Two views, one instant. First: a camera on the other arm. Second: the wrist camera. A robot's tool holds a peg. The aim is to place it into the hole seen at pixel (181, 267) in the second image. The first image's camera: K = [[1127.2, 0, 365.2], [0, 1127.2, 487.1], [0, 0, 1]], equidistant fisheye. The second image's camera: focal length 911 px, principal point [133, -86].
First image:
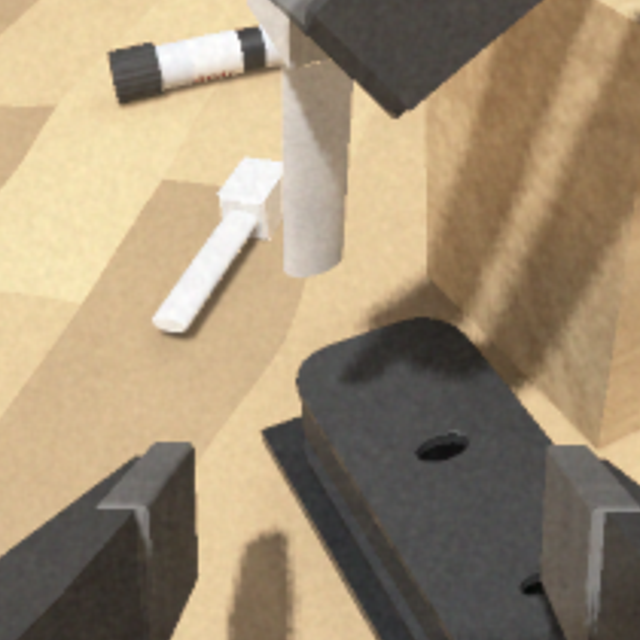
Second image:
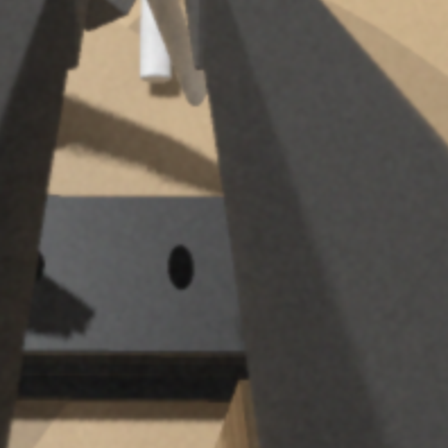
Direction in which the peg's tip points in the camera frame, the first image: [-0.05, 0.47, 0.88]
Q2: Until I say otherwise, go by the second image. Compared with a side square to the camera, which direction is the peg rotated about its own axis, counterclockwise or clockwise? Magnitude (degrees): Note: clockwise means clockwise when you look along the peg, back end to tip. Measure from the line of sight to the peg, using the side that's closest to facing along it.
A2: Clockwise, 16.3°
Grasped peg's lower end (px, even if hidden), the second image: [195, 87]
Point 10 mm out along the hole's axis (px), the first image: [443, 404]
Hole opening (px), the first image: [442, 446]
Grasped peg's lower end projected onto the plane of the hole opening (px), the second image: [185, 181]
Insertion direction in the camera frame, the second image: [0.00, 0.64, 0.77]
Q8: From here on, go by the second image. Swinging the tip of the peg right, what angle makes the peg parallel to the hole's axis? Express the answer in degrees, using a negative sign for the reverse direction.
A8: -13.6
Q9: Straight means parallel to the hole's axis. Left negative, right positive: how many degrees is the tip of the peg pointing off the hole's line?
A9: 13.6°
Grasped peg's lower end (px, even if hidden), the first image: [313, 263]
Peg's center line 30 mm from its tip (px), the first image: [317, 101]
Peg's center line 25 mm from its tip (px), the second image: [169, 18]
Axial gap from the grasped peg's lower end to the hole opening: 45 mm
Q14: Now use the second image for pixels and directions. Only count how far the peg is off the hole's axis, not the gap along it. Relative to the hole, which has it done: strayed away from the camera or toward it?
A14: away
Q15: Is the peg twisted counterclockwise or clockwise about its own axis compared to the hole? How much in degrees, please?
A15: 0.0°
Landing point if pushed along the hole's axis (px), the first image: [332, 480]
